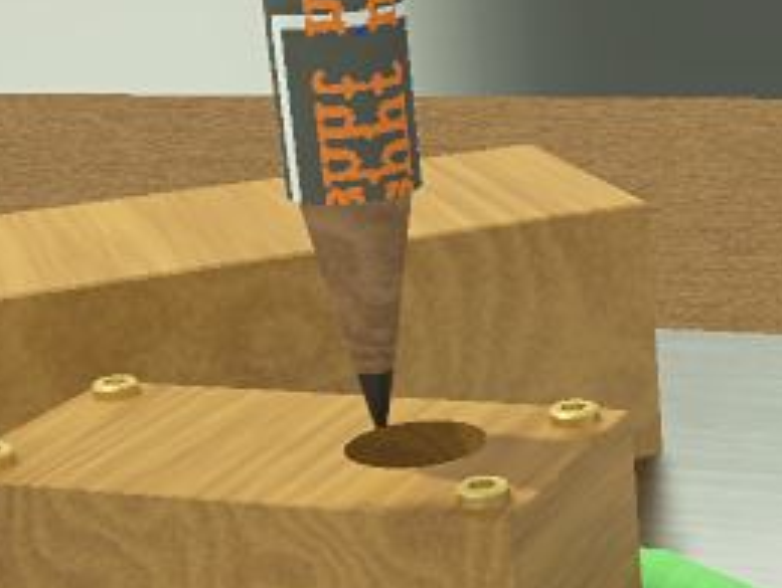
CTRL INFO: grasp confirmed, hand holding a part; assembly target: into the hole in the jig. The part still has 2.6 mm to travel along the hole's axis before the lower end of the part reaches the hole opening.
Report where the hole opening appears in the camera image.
[416, 443]
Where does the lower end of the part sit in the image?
[381, 425]
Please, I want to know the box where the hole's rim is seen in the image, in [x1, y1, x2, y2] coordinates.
[343, 420, 488, 468]
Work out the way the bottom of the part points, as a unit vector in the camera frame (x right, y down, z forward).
[0.06, 0.93, 0.36]
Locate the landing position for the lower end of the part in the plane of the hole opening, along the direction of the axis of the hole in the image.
[383, 445]
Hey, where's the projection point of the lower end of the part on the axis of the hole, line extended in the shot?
[413, 423]
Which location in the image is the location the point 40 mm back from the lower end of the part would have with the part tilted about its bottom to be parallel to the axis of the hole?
[344, 98]
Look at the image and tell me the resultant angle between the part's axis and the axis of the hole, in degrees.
0.0°
